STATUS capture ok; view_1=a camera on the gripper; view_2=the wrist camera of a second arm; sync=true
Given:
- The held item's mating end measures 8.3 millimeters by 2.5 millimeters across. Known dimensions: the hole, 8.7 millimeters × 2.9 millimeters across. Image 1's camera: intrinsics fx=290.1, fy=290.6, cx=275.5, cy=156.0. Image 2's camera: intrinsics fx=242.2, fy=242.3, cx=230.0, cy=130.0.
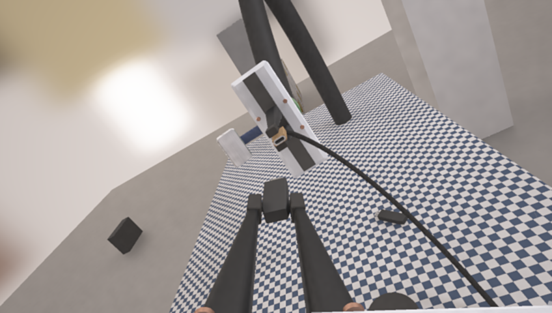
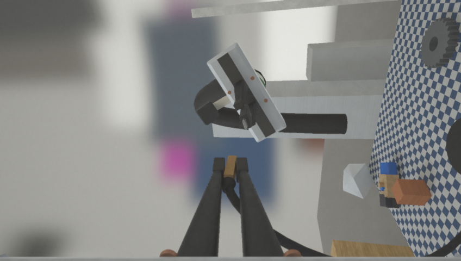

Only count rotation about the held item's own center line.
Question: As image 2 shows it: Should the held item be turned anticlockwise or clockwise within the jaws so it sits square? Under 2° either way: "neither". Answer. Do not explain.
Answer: Anticlockwise
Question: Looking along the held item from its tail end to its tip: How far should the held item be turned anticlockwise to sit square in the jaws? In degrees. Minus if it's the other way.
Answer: -13
